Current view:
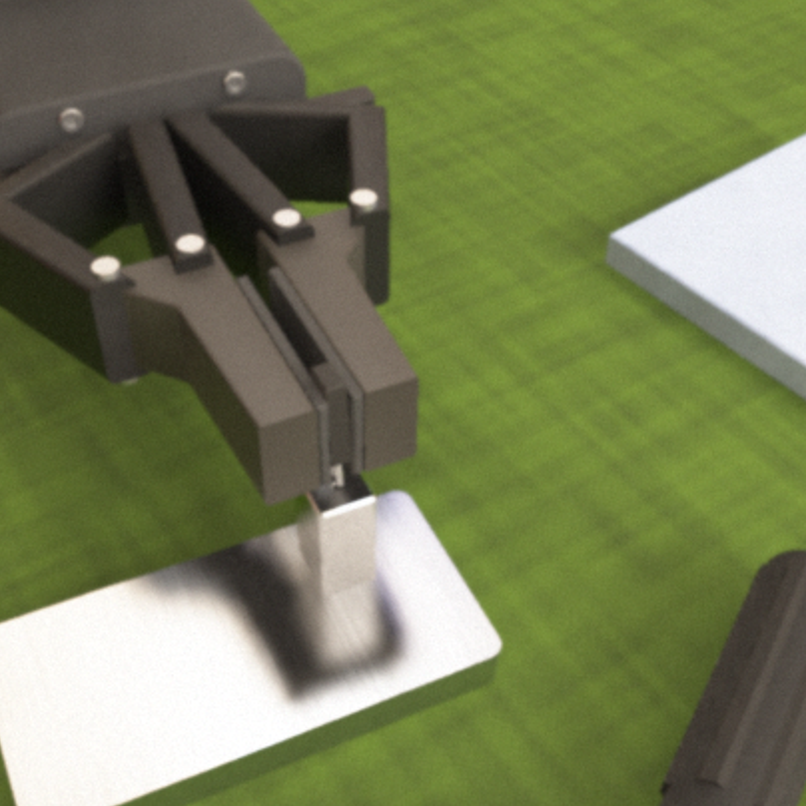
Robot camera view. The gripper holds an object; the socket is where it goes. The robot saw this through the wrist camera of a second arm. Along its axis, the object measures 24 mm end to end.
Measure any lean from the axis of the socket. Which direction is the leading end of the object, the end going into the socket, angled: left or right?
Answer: right
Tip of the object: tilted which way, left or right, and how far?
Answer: 2° to the right
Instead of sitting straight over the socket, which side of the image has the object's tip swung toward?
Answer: Right
